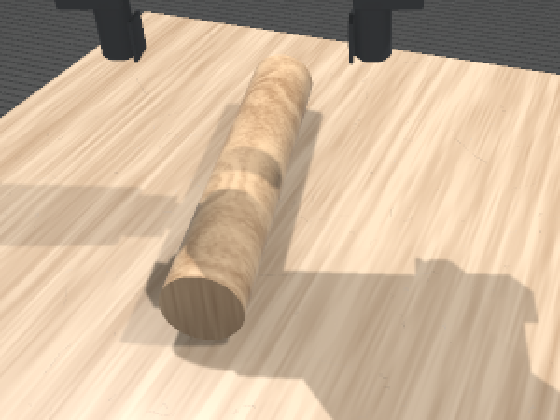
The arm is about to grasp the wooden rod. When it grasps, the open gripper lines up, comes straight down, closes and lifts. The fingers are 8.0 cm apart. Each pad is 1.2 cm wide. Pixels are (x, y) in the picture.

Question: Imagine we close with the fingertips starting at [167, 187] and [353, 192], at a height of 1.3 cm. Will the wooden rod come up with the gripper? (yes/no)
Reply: yes
